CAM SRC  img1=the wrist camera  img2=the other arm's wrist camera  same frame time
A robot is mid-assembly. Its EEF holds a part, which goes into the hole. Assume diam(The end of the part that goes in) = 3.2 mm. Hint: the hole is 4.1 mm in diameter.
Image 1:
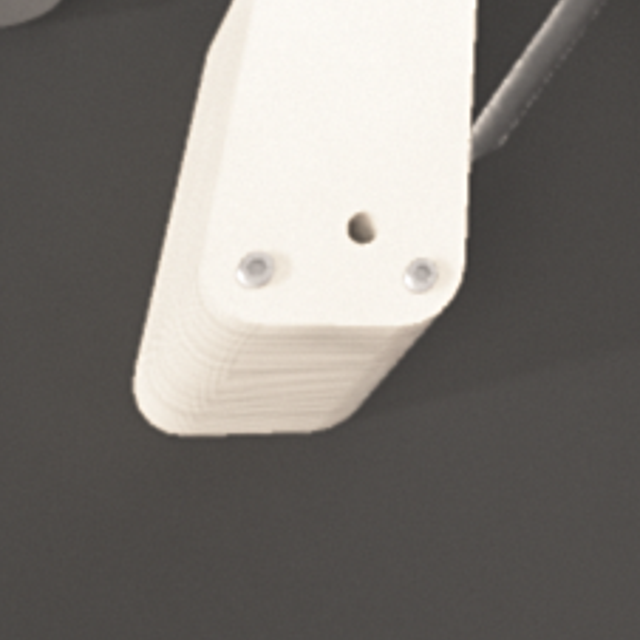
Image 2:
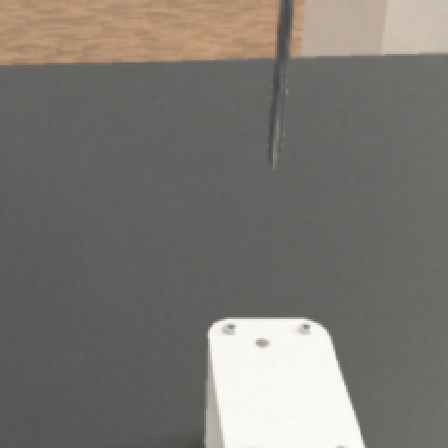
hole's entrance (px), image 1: (363,227)
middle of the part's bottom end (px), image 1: (468,161)
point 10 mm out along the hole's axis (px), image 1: (391,189)
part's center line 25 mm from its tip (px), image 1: (573,14)
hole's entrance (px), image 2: (262,343)
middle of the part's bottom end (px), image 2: (272,168)
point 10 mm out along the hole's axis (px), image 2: (264,307)
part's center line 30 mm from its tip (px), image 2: (284,31)
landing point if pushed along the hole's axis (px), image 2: (262,318)
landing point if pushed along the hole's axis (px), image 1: (340,326)
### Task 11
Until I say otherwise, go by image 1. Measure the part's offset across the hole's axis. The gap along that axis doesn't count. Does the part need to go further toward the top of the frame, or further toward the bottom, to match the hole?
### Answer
Further toward the top
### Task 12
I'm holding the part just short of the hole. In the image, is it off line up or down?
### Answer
down
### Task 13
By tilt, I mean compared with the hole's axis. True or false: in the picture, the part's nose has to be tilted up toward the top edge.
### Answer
True
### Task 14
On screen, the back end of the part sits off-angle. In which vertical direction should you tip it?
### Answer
Down
